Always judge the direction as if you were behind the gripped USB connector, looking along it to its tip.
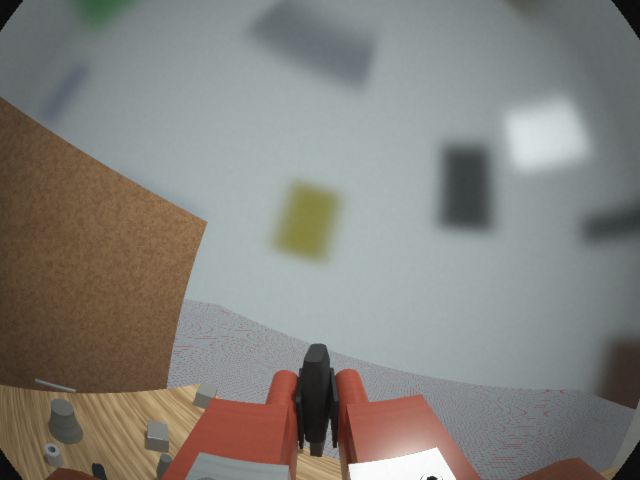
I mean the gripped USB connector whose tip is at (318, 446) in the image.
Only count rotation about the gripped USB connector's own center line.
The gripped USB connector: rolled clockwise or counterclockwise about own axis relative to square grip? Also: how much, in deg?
clockwise, 11°

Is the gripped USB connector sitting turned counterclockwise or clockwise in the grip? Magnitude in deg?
clockwise, 11°
